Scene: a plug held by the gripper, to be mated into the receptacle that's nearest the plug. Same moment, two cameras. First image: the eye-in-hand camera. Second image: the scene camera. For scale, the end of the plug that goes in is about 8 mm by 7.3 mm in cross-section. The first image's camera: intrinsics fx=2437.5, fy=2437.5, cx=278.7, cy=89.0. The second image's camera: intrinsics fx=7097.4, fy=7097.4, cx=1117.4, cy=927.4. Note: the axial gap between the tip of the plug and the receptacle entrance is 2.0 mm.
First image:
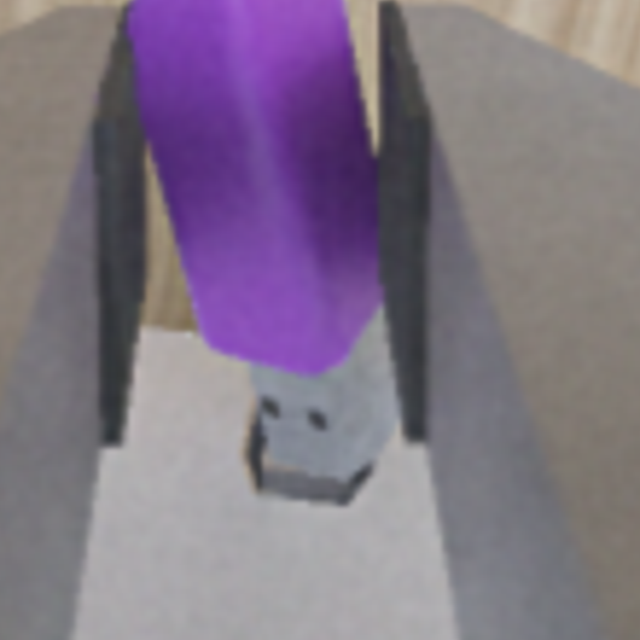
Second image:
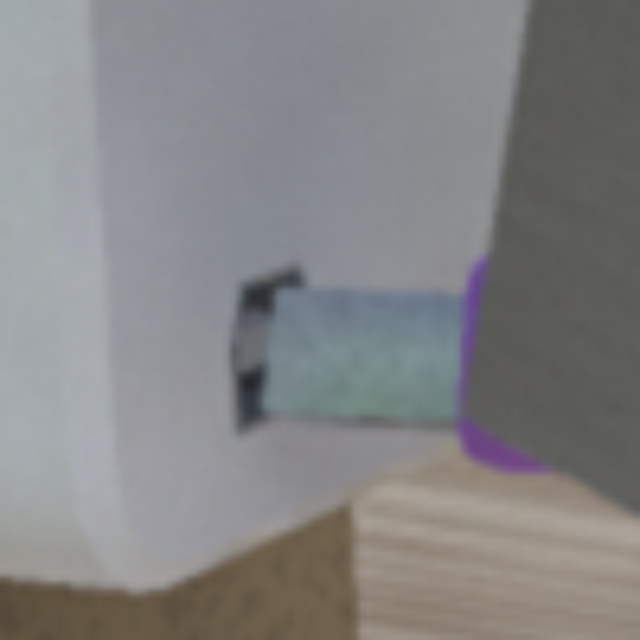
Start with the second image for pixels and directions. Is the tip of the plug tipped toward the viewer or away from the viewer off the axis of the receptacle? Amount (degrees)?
Toward, 10.1°
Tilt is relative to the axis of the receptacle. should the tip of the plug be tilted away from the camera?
yes
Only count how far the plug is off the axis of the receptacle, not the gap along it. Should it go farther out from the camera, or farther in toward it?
Farther out from the camera, 1.6 mm.
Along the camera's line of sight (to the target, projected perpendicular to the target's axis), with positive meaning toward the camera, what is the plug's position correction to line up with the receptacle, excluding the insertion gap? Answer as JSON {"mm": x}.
{"mm": -1.6}
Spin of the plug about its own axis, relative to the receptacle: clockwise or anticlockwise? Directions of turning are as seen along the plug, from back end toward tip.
Clockwise
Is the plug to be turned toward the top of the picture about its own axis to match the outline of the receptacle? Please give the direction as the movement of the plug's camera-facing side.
No
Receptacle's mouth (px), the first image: (308, 452)
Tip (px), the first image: (333, 435)
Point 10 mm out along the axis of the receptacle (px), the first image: (309, 349)
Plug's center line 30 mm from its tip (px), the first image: (250, 92)
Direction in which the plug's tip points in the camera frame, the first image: [0.18, 0.78, 0.60]
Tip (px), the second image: (289, 355)
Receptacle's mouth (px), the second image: (273, 345)
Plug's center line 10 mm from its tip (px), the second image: (455, 362)
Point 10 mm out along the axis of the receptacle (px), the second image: (425, 360)
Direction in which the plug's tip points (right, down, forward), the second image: [-0.97, -0.06, 0.23]
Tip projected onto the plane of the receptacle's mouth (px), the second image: (258, 352)
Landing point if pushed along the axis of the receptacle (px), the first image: (333, 455)
